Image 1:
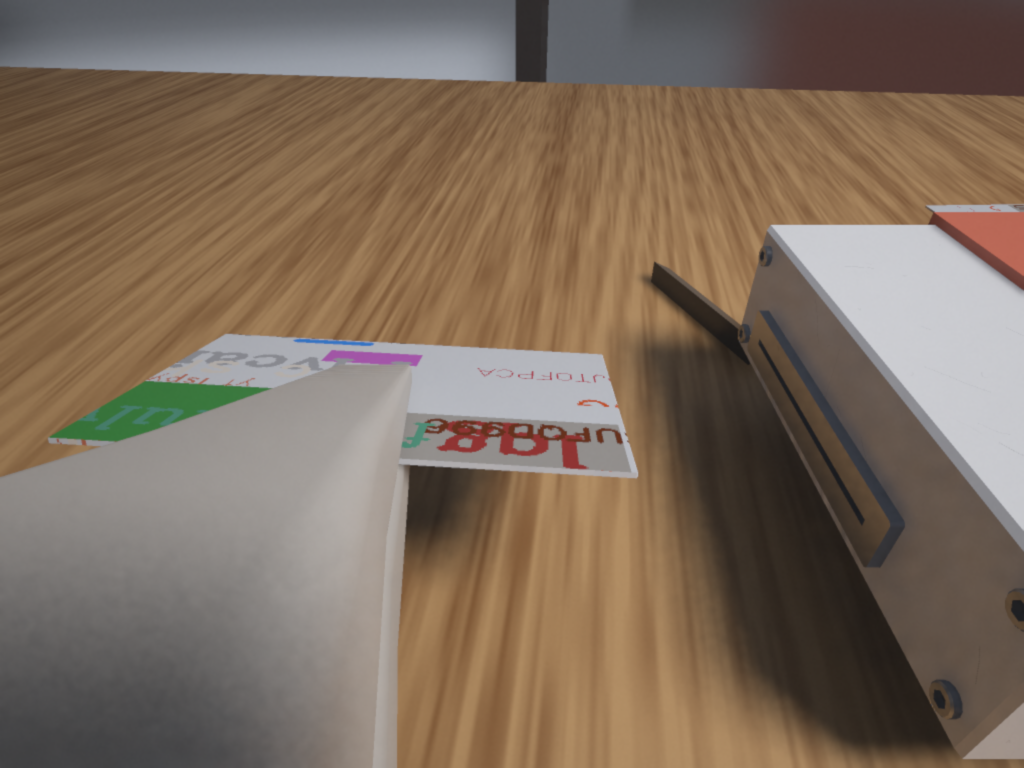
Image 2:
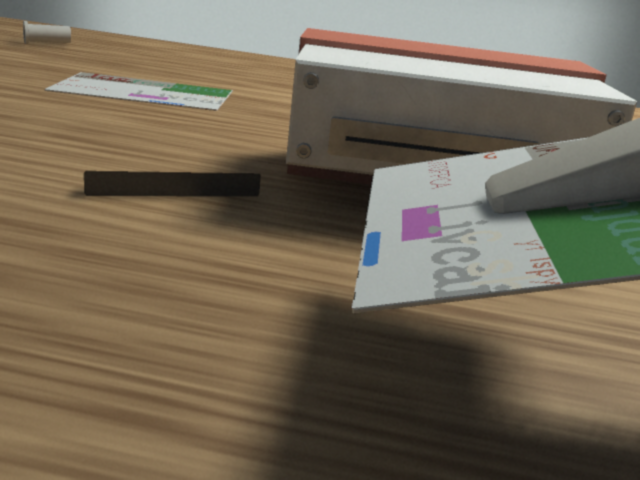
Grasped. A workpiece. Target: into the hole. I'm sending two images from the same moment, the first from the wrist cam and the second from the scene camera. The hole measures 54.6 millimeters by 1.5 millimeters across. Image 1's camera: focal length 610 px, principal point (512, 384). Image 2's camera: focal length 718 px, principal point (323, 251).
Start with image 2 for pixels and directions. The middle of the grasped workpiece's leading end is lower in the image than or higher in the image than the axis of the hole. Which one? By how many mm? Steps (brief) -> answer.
Tip at (480, 155), hole at (432, 149)
Gap along the axis ≈ 39.6 mm
Pushed straight in, it lands at (461, 121)
Its miss has a component of 27.7 px toward the top of the picture
Scale that way ≈ 3.21 px/mm
Offset = 27.7 / 3.21 = 8.6 mm
So: 8.6 mm higher
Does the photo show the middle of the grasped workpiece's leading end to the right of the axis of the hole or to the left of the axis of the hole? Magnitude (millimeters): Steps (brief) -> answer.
Tip at (480, 155), hole at (432, 149)
Gap along the axis ≈ 39.6 mm
Pushed straight in, it lands at (461, 121)
Its miss has a component of 26.8 px to the right
Scale that way ≈ 3.27 px/mm
Offset = 26.8 / 3.27 = 8.2 mm
So: 8.2 mm right
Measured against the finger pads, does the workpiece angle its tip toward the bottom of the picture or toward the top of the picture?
down
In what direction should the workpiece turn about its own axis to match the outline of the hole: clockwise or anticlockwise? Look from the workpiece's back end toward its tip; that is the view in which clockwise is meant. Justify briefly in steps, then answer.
Across its tip, its midline runs from (380, 170) to (584, 139)
Matched to the hole, that would run from (380, 141) to (581, 169)
So it's rolled about 17° anticlockwise
So: clockwise
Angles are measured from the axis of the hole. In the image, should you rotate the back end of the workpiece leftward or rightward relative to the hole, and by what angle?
Rightward, 3°
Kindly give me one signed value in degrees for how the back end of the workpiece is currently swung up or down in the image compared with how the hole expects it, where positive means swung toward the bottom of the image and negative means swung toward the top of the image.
-2°
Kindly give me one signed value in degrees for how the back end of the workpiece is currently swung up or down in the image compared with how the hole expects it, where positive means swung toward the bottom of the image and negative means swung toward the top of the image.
-2°
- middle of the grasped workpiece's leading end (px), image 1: (616, 402)
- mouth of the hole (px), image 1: (802, 416)
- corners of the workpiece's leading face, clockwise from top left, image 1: (603, 356), (637, 468), (636, 473), (602, 360)
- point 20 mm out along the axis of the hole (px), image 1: (703, 416)
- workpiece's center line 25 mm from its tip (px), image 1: (480, 394)
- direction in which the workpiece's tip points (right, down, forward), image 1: [1.00, 0.06, -0.03]
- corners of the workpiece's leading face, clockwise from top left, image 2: (380, 168), (584, 137), (584, 141), (380, 171)
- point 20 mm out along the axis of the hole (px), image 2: (438, 166)
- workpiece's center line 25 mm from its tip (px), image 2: (491, 180)
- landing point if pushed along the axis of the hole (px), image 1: (831, 402)
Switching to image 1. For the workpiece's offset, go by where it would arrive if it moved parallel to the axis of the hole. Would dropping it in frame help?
Yes
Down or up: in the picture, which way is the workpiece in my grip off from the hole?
up
